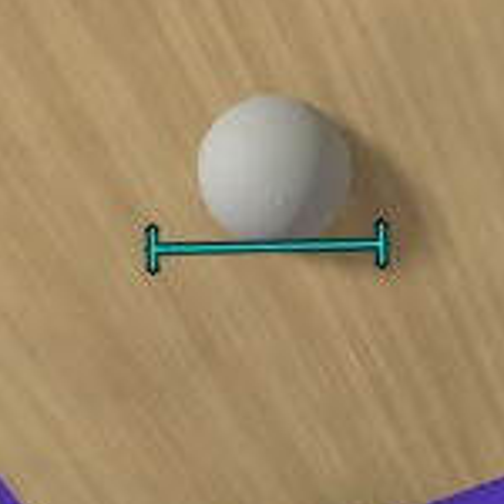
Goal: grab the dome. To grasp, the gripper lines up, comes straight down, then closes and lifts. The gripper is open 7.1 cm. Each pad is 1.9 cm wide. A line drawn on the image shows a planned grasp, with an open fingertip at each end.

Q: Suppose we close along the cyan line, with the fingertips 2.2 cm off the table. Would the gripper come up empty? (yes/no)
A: yes
